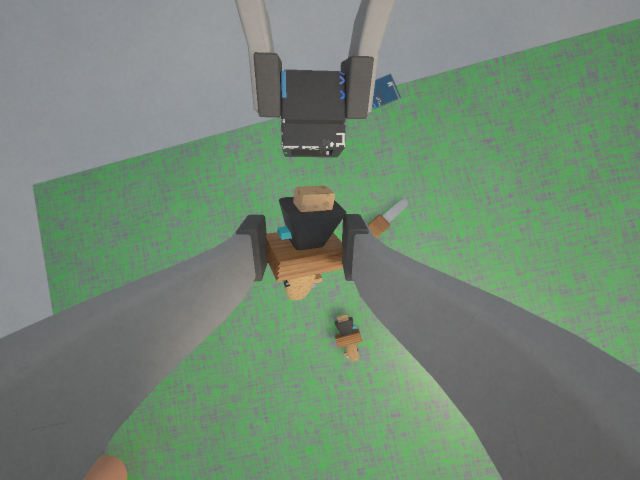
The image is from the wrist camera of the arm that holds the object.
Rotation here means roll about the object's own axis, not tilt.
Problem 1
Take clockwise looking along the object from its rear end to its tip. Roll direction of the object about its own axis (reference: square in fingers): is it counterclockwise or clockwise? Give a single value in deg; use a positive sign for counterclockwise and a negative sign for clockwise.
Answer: -25
